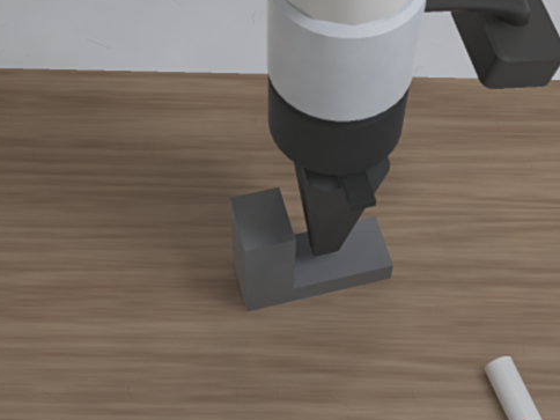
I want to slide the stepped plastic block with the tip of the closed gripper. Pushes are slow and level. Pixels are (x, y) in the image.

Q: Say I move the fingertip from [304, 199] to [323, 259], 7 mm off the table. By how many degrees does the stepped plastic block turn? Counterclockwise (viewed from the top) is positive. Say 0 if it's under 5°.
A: -27
